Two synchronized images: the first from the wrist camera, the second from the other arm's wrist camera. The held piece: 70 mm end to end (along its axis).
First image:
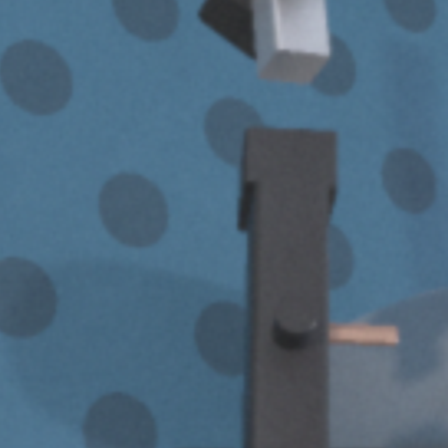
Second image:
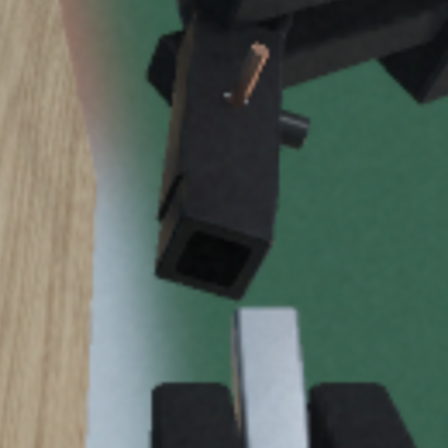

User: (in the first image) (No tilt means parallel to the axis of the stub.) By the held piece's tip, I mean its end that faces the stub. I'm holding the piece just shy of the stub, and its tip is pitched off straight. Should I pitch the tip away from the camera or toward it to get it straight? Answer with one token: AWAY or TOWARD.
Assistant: TOWARD
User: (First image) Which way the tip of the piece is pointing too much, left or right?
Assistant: It points too much to the right.
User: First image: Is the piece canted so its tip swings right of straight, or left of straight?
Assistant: Right
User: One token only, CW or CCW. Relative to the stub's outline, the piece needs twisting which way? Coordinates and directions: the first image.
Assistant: CW
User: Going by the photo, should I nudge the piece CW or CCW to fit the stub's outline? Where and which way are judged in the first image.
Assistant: Nudge it 16° CW.
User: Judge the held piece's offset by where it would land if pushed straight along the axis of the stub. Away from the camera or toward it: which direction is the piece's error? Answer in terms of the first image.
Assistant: Away from the camera.
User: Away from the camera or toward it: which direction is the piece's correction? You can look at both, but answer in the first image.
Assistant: Toward the camera.
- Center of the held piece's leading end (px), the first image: [286, 154]
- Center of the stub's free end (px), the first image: [293, 67]
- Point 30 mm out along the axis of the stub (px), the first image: [313, 298]
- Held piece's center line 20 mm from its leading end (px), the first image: [285, 295]
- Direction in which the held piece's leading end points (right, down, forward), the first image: [0.06, -0.91, 0.41]
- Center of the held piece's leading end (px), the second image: [212, 259]
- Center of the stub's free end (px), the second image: [263, 327]
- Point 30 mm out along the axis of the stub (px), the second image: [246, 130]
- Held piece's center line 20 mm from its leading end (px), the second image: [222, 149]
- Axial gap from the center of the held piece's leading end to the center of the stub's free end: 9 mm
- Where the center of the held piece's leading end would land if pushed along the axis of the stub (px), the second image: [216, 324]
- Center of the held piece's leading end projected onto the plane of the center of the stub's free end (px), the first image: [281, 89]
